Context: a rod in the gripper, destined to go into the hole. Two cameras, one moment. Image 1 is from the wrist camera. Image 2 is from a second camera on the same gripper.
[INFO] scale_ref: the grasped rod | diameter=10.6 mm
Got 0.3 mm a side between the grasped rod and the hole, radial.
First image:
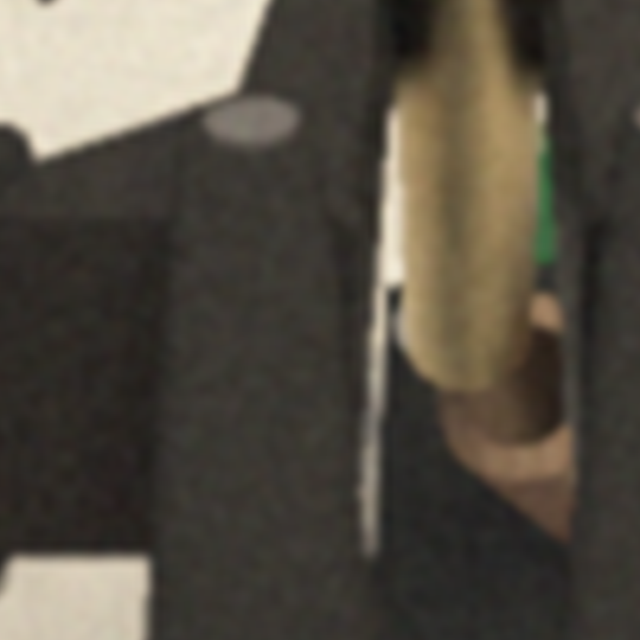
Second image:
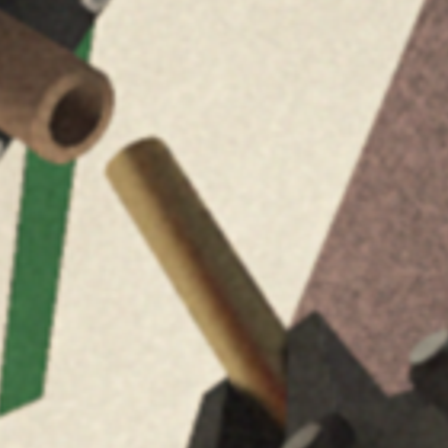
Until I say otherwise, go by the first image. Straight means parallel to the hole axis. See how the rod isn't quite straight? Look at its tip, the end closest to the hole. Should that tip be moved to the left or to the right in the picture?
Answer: Right

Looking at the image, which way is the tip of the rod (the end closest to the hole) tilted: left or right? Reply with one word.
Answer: left

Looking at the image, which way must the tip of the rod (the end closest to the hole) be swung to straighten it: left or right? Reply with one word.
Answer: right

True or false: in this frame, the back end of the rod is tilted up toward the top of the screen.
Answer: True

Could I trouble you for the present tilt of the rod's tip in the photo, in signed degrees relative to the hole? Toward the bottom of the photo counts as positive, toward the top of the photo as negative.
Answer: +6°

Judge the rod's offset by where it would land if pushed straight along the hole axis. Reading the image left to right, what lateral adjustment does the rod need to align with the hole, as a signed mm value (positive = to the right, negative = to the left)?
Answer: -0.8 mm
